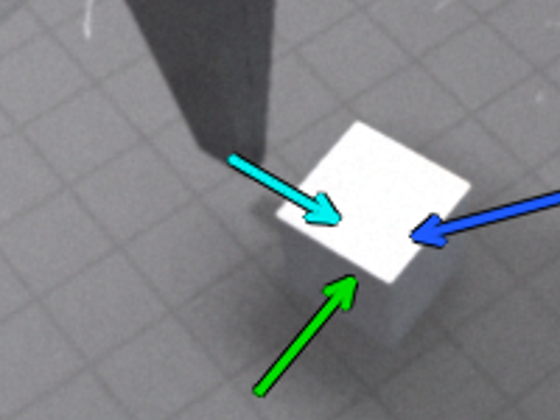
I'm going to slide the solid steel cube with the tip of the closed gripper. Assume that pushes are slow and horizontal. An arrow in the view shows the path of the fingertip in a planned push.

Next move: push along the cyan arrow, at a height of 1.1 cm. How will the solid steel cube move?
It slides along with almost no turn.
